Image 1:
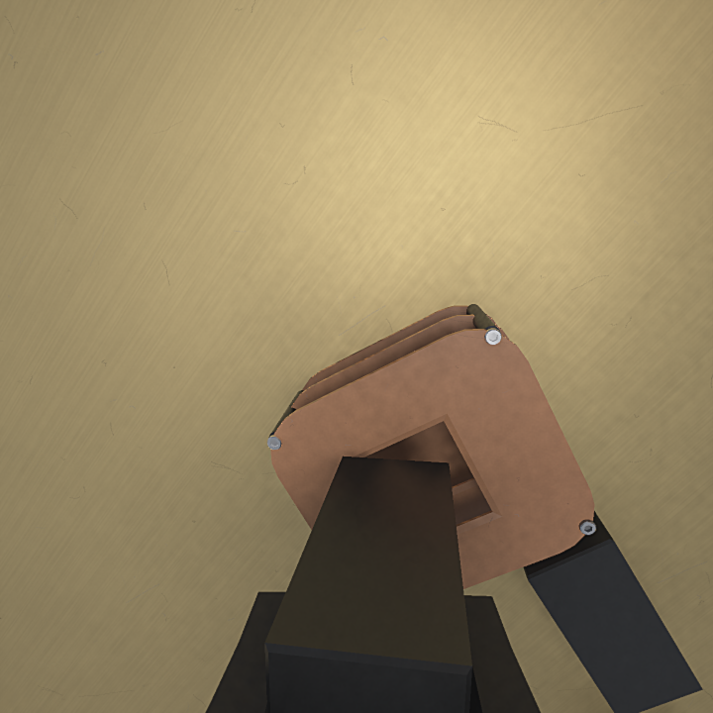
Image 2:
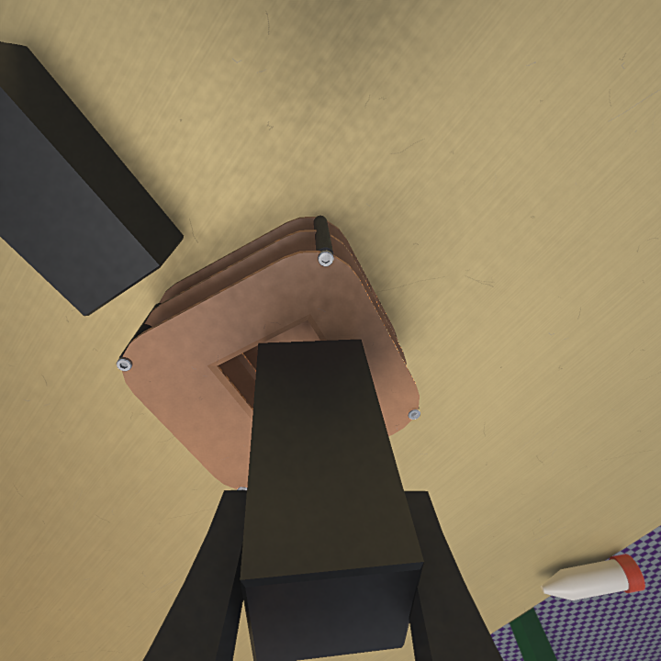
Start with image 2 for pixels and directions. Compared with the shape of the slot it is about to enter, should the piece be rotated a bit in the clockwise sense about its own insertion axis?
No

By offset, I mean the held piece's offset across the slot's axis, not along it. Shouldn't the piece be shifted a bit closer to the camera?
No

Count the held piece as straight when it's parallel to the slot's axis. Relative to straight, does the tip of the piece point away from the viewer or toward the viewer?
toward

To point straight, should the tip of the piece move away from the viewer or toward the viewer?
away

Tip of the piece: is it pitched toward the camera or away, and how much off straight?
Toward, 4°

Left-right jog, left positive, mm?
7.1 mm

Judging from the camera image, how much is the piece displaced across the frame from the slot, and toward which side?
7.1 mm toward the right

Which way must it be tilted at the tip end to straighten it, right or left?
right
